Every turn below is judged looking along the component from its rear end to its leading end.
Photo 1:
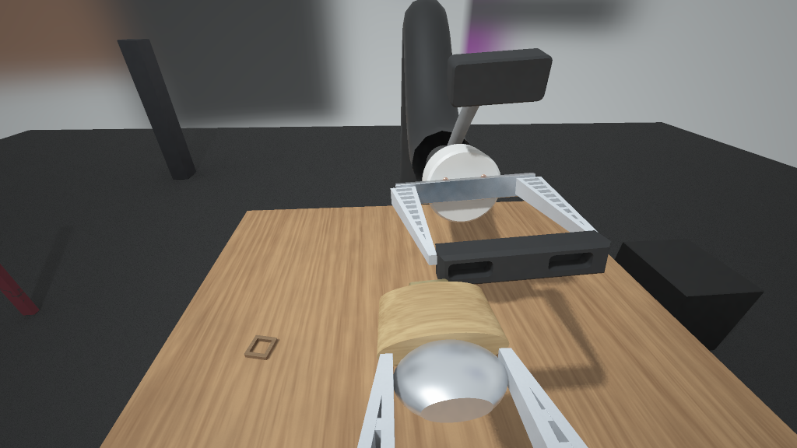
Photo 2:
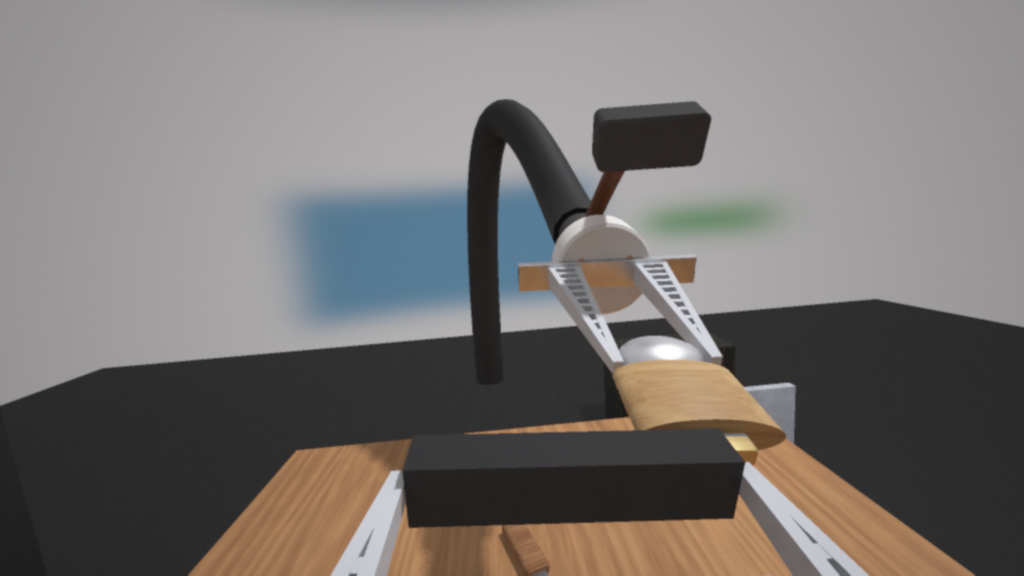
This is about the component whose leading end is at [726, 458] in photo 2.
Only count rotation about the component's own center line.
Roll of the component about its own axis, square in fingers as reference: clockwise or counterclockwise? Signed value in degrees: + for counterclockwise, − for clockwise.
4
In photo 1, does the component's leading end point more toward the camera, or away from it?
Away
